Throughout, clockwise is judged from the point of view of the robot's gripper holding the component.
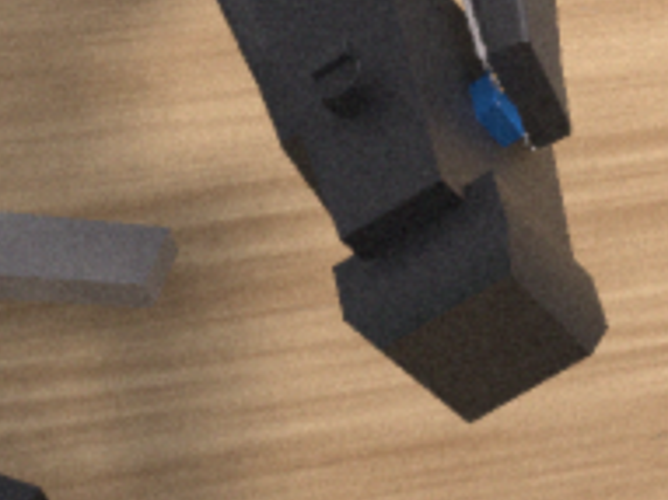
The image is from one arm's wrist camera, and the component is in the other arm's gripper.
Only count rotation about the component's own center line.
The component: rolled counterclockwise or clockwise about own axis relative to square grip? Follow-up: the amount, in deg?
Clockwise, 11 degrees
